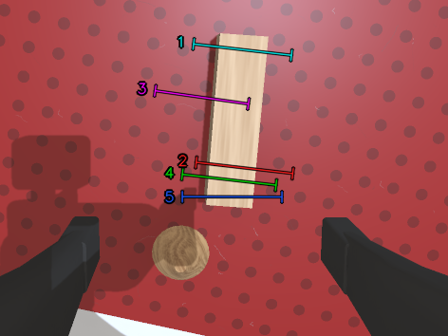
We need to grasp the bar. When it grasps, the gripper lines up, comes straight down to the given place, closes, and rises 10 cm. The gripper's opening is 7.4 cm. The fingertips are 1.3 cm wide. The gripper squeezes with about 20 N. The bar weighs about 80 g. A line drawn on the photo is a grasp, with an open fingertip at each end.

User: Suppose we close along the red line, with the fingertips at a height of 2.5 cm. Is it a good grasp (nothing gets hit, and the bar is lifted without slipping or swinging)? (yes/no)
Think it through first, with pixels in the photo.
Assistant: Open fingertips: [196, 162] and [292, 173]
Way in: clear.
The fingers overlap it by 0.4 cm from their tips.
Width at the pads: 3.6 cm
Once gripped, the pads press on it about 5° from head-on.
Weight: about 80 g
Center of mass: [234, 120], 3.4 cm horizontally from the middle of where it's gripped
The pads can hold that.
Answer: yes
